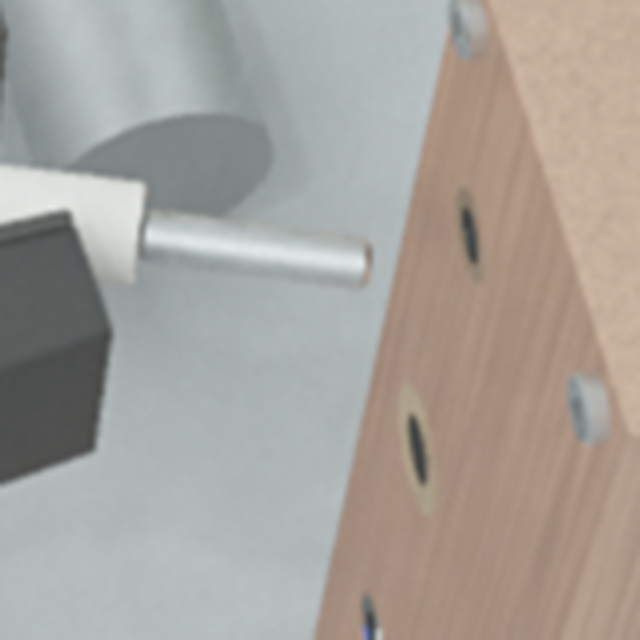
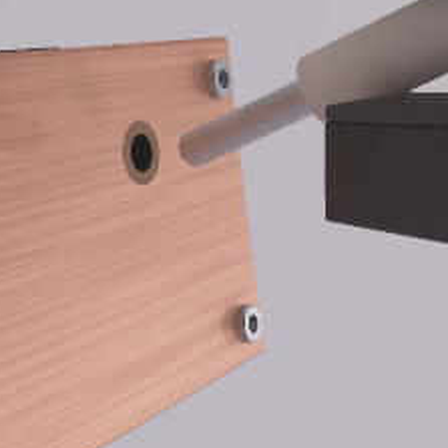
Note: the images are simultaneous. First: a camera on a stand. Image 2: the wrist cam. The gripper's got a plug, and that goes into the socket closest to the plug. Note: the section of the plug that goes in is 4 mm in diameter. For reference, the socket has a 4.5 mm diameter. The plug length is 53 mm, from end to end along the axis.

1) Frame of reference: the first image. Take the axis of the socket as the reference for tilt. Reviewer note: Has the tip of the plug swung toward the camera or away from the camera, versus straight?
The tip has swung 10° toward the camera.

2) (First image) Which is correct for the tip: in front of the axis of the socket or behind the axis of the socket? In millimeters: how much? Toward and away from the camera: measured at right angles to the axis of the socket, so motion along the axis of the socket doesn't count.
1.9 mm behind

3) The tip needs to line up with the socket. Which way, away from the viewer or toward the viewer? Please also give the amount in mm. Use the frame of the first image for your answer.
1.9 mm toward

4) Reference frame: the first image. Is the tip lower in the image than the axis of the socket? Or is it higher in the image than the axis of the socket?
lower

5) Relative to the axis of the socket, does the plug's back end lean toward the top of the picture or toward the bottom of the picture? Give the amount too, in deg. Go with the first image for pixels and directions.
16 deg up
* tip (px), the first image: (370, 264)
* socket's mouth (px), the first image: (470, 235)
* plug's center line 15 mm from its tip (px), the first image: (176, 239)
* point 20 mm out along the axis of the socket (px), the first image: (216, 272)
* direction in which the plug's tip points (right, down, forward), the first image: [0.99, 0.12, -0.08]
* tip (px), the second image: (187, 152)
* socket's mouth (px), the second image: (141, 152)
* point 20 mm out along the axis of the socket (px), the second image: (294, 144)
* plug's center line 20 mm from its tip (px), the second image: (334, 83)
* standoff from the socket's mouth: 7.7 mm
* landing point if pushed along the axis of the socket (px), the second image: (130, 155)
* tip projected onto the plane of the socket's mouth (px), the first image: (467, 250)

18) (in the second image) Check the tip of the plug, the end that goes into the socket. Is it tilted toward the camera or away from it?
Away from it
